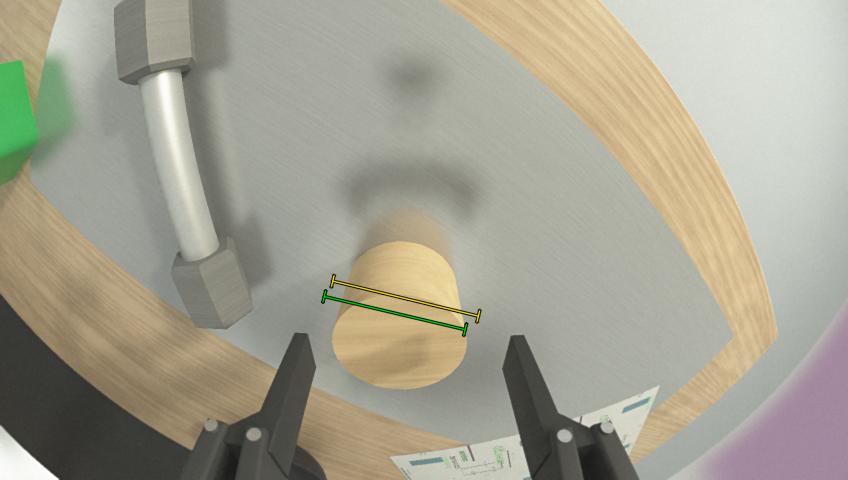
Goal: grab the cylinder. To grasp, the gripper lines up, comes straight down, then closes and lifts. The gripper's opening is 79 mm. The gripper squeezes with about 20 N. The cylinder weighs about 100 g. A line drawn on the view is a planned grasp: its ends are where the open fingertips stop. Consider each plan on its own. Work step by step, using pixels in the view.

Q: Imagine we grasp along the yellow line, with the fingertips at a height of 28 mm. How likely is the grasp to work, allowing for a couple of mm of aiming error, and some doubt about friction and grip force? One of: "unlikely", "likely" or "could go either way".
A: Open fingertips: [332, 281] and [478, 316]
Way in: clear.
The fingers overlap it by 22 mm from their tips.
Width at the pads: 64 mm
Once gripped, the pads press on it about 5° from head-on.
Weight: about 100 g
Center of mass: [400, 316], 14 mm horizontally from the middle of where it's gripped
The pads can hold that.
Answer: likely

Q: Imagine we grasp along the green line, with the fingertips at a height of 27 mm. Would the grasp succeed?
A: Open fingertips: [324, 296] and [465, 329]
Way in: clear.
The fingers overlap it by 23 mm from their tips.
Width at the pads: 65 mm
Once gripped, the pads press on it head-on.
Weight: about 100 g
Center of mass: [400, 316], 2 mm horizontally from the middle of where it's gripped
The pads can hold that.
Answer: Yes.
